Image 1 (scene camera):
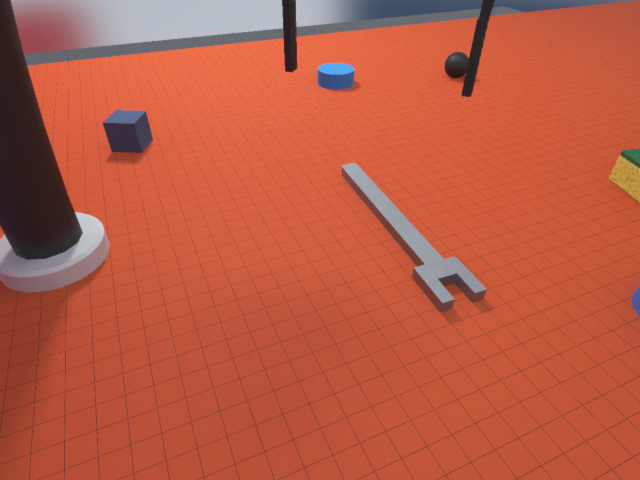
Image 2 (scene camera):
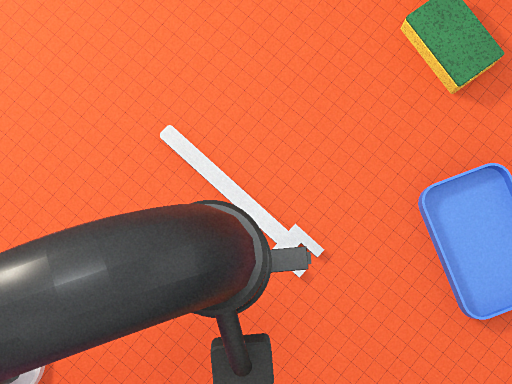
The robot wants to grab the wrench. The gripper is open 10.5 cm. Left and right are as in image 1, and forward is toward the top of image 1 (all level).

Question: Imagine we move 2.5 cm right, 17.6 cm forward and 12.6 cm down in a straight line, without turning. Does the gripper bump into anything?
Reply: No
